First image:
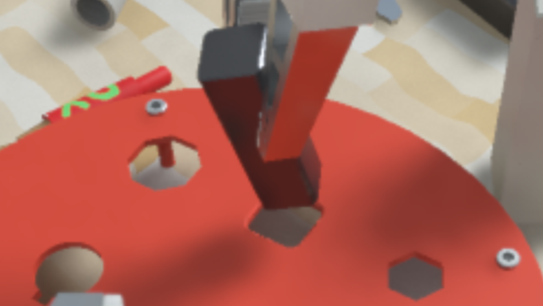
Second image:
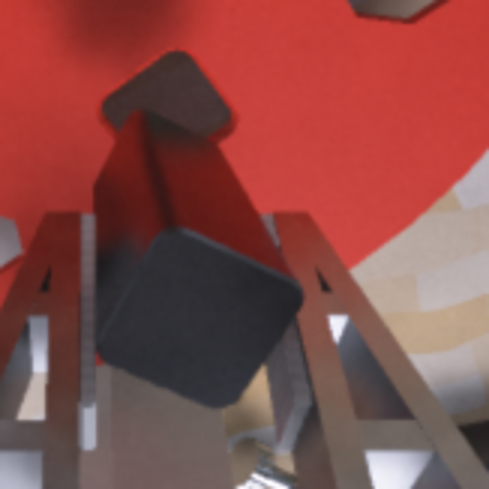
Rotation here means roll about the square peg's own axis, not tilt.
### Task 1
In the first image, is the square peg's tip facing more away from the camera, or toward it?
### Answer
Away

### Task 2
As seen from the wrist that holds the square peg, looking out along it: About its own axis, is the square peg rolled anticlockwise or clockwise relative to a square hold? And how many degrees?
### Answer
Clockwise, 26°

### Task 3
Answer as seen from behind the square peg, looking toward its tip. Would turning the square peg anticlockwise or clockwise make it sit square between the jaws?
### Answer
Anticlockwise

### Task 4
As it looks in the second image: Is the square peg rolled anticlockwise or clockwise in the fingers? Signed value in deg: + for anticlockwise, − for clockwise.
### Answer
-26
